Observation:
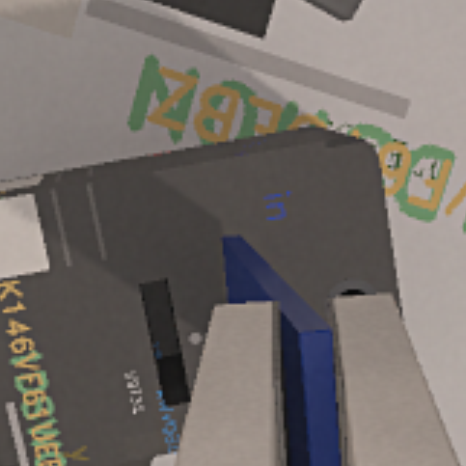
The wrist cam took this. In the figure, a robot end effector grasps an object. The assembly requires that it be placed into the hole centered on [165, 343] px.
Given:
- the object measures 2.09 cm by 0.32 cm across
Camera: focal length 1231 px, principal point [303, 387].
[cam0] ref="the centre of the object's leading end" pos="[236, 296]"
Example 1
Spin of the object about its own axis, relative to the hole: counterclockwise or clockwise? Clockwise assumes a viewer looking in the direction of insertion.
Clockwise
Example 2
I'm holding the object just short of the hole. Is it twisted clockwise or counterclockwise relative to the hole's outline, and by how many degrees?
Clockwise, 5 degrees.
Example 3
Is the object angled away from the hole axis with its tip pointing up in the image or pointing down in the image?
Down
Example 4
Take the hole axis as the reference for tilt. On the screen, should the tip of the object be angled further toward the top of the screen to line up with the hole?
Yes
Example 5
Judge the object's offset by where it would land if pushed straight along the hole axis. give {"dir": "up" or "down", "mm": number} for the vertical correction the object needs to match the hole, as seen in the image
{"dir": "down", "mm": 9}
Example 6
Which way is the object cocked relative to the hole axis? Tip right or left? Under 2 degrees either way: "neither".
neither
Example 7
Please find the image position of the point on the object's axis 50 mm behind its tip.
[268, 348]
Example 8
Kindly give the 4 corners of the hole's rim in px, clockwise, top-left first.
[139, 283], [167, 278], [191, 402], [164, 407]
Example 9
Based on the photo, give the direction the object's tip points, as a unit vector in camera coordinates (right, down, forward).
[-0.14, -0.21, 0.97]
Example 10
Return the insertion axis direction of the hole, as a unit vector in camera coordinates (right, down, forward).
[-0.15, -0.25, 0.96]
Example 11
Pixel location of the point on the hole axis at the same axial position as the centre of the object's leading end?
[166, 348]
